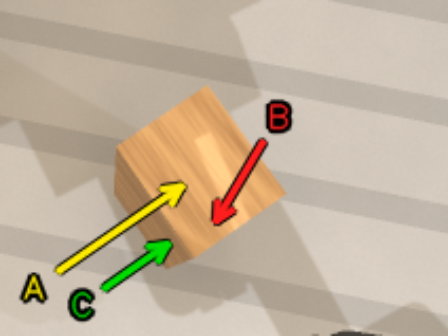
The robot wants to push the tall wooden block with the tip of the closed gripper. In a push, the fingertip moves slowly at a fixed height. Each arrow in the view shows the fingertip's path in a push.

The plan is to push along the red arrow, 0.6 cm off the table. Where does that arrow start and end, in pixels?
From (262, 142) to (216, 220)

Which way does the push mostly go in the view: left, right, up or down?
down

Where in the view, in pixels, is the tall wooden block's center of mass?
(183, 193)

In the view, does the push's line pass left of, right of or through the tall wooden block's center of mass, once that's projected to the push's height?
Right of it

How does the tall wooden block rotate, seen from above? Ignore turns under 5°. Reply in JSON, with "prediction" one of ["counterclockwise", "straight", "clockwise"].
{"prediction": "clockwise"}
